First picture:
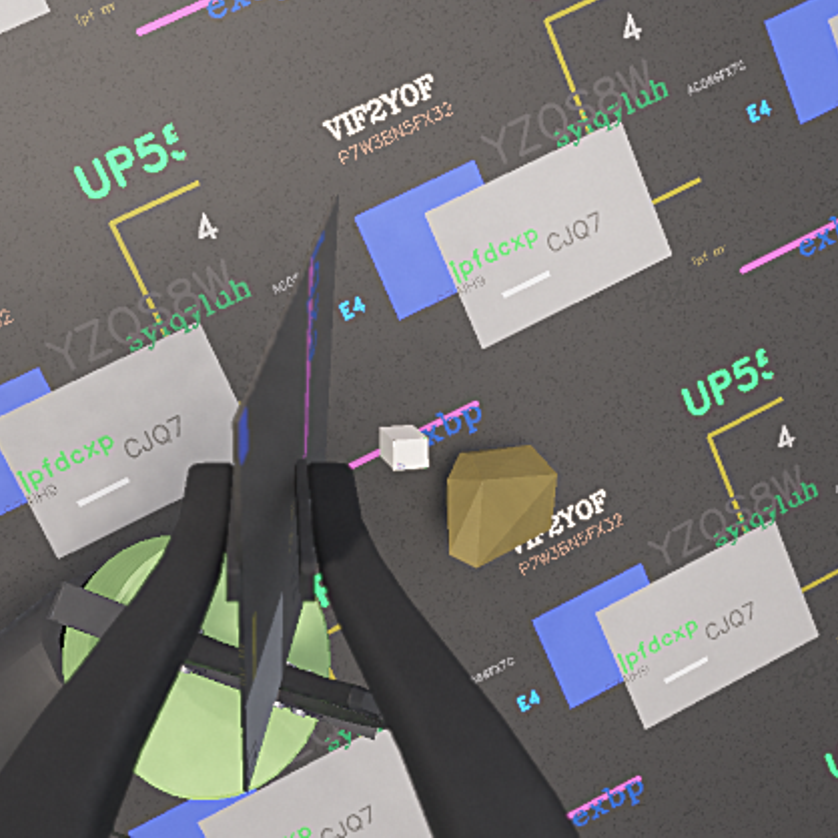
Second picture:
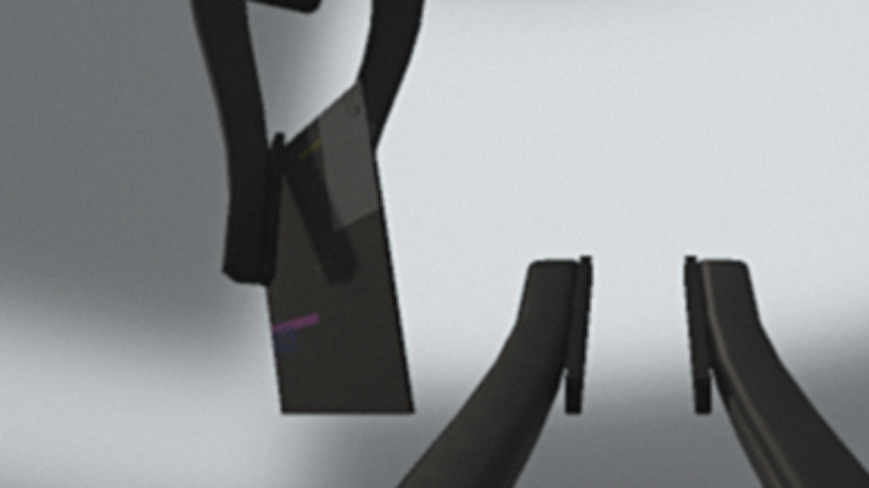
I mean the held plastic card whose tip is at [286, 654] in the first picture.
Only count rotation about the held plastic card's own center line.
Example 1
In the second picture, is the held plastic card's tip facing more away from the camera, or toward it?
Toward

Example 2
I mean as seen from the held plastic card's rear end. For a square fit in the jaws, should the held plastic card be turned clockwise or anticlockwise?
Anticlockwise
